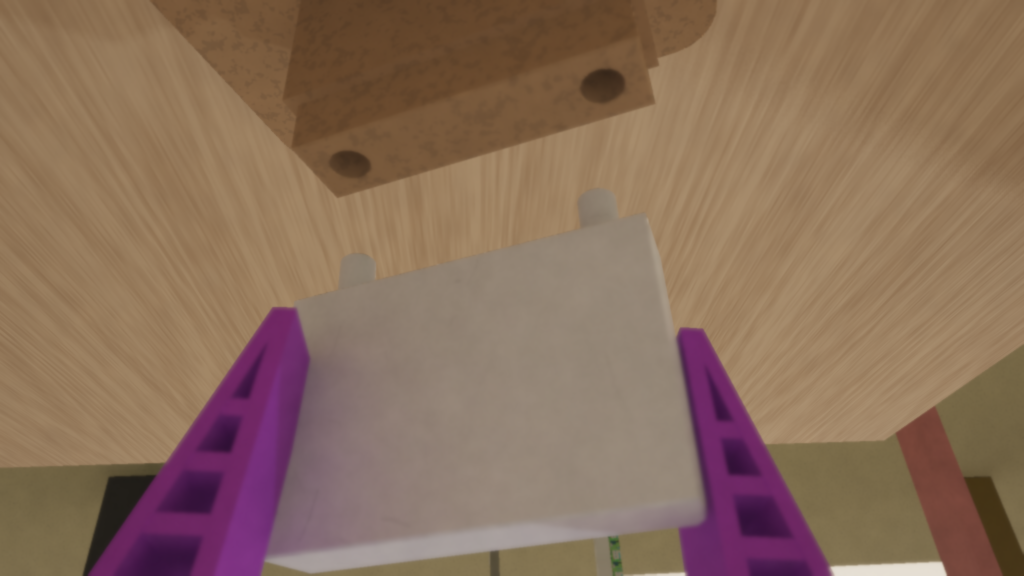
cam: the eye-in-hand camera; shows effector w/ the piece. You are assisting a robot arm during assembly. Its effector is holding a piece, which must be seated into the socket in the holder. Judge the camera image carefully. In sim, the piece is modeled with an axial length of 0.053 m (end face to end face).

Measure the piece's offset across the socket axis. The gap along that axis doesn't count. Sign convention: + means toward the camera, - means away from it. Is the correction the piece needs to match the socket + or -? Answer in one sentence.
The correction is +.
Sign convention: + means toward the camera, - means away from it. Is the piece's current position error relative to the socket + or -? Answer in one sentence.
The error is -.
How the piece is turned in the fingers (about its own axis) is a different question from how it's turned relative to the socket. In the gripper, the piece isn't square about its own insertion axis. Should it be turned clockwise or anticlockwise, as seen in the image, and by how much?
clockwise, 23°
